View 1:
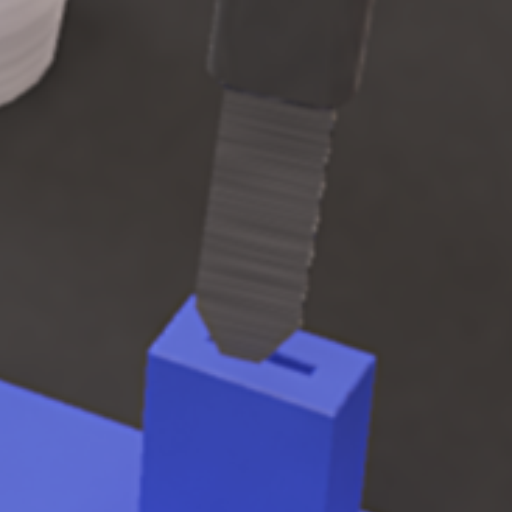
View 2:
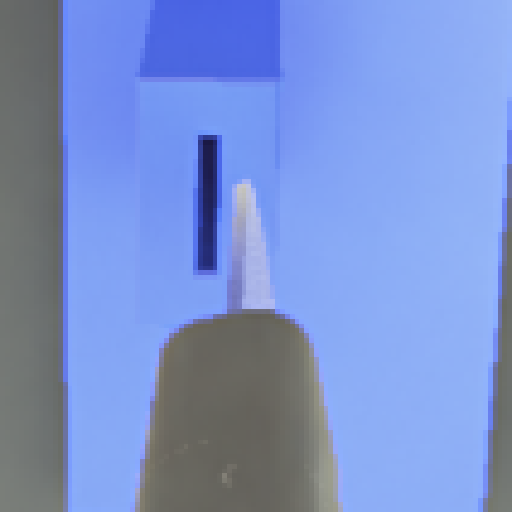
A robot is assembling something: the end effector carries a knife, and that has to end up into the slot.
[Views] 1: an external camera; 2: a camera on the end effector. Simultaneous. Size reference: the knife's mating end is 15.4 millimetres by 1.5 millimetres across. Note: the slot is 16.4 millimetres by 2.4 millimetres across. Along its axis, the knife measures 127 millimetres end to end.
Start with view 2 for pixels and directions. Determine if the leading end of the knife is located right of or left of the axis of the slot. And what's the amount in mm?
right, 5.6 mm
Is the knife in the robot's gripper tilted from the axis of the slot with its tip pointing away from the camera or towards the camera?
away
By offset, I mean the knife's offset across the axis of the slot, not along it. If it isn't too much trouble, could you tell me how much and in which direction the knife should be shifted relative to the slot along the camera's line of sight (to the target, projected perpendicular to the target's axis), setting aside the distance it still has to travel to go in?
1.1 mm toward the camera
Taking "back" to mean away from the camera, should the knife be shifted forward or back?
forward
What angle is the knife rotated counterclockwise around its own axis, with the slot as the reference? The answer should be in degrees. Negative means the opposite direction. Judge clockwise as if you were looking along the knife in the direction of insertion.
12
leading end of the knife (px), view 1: [240, 358]
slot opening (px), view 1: [262, 352]
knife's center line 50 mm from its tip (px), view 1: [282, 78]
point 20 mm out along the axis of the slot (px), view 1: [271, 243]
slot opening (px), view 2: [207, 206]
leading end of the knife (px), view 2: [257, 225]
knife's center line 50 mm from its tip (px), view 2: [249, 416]
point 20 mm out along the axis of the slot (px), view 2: [202, 279]
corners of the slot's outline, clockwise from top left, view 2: [197, 136], [219, 136], [217, 274], [195, 274]
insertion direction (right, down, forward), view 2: [0.03, -0.35, 0.94]
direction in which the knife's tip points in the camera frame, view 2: [0.04, -0.30, 0.95]
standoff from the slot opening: 2.4 mm
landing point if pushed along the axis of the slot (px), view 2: [257, 217]
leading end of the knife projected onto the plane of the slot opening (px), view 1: [239, 371]
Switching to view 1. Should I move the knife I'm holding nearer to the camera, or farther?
I should move it farther.
